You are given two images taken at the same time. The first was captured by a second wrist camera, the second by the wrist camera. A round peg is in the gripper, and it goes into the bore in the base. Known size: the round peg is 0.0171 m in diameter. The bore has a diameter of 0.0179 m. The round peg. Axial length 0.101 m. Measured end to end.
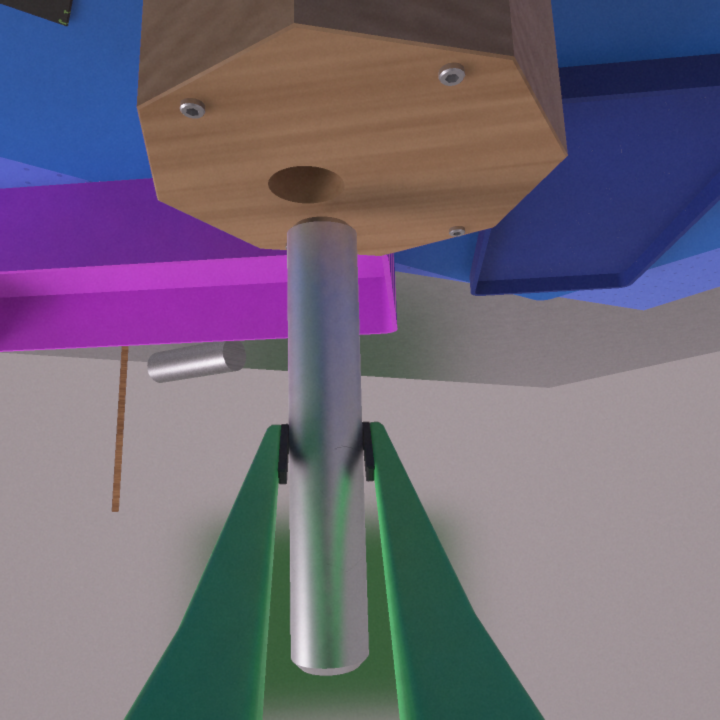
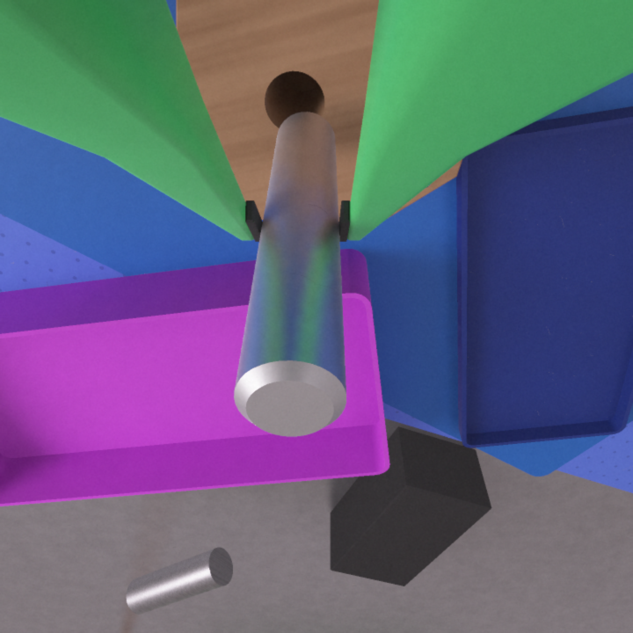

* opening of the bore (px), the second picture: (294, 103)
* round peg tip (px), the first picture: (321, 226)
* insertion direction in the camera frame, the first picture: [-0.03, -0.98, 0.21]
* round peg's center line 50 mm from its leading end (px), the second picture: (300, 228)
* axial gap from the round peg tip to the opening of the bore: 6.6 mm
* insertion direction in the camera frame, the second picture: [0.01, -0.61, 0.79]
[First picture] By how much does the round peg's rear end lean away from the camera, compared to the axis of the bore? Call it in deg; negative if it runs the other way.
3
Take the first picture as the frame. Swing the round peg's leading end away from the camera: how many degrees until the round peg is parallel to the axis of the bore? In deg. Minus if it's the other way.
3
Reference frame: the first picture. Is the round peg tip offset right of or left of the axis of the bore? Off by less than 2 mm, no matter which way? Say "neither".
right
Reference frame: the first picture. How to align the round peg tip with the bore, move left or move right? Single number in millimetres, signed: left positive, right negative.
3.6
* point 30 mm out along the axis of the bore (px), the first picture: (307, 308)
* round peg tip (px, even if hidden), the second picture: (306, 138)
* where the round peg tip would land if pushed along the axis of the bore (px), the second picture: (307, 131)
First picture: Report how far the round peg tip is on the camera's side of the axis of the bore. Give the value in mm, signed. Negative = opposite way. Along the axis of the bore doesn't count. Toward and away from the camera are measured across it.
-8.1
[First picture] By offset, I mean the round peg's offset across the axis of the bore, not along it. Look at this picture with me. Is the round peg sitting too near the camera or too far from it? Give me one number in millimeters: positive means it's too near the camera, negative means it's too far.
-8.1 mm
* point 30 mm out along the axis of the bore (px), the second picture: (288, 138)
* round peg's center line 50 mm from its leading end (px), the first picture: (325, 431)
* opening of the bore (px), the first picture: (306, 185)
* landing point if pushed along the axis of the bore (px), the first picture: (321, 202)
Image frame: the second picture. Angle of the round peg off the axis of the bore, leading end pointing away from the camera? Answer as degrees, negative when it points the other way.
-3
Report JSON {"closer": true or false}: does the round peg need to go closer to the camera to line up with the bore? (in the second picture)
{"closer": true}
